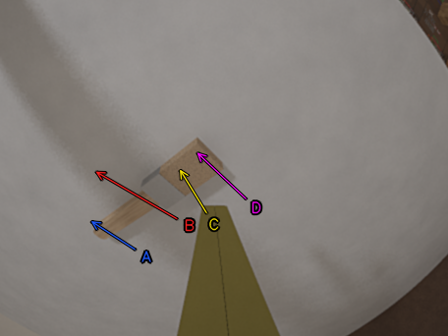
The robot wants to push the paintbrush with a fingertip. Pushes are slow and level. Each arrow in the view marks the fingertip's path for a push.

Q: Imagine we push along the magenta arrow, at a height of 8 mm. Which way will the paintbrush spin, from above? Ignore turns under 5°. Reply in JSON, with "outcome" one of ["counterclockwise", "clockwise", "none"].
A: {"outcome": "counterclockwise"}
